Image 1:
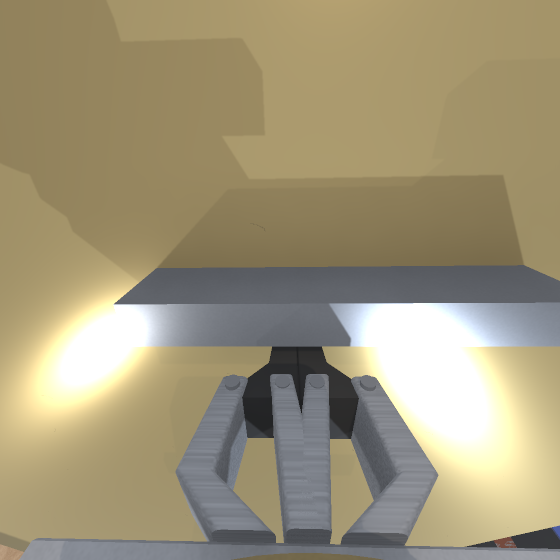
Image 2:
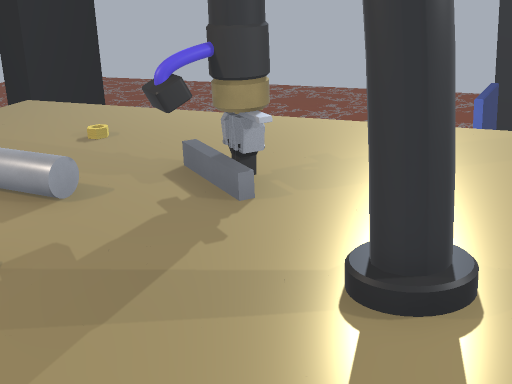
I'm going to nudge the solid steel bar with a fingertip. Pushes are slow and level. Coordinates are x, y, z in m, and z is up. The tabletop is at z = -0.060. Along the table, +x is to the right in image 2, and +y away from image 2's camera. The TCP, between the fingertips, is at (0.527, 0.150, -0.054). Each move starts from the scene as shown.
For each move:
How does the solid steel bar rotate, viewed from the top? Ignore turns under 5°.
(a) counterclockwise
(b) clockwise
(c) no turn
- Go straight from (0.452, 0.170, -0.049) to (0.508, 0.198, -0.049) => b
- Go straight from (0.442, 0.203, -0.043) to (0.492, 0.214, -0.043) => b
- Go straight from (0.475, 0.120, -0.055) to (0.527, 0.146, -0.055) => a
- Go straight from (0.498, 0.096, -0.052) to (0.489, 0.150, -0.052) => c
